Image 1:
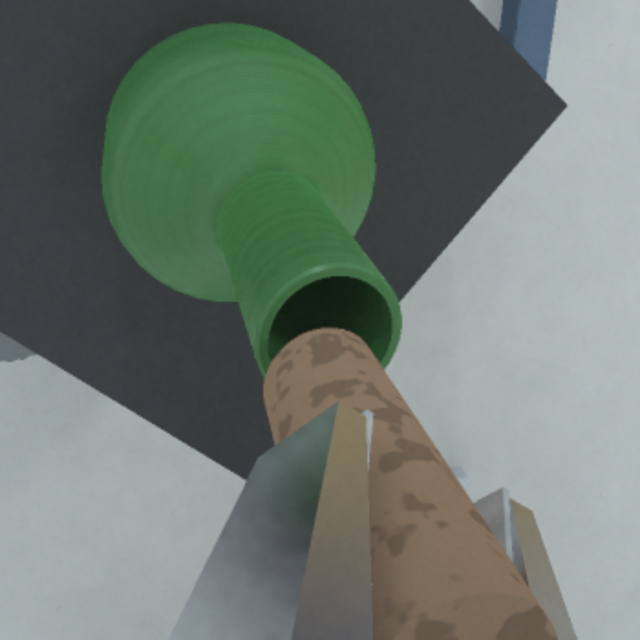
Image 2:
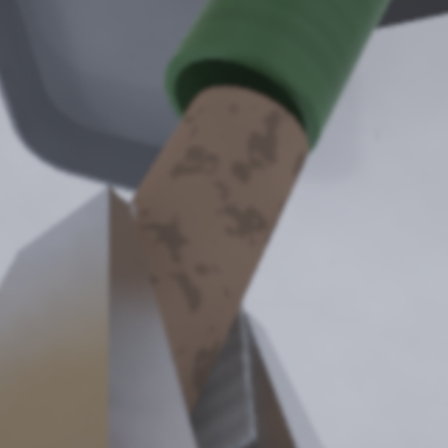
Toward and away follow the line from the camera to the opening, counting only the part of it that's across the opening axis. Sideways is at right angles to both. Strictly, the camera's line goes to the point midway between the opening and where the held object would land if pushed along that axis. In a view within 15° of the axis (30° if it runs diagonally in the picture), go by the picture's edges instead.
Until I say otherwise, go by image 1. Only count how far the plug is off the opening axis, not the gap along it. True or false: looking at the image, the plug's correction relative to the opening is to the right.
True
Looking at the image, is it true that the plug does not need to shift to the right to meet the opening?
No
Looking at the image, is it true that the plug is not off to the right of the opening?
Yes
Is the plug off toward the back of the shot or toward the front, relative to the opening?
Toward the back
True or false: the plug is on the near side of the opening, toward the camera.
False
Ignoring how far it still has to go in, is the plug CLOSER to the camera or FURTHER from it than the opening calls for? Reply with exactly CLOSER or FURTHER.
FURTHER
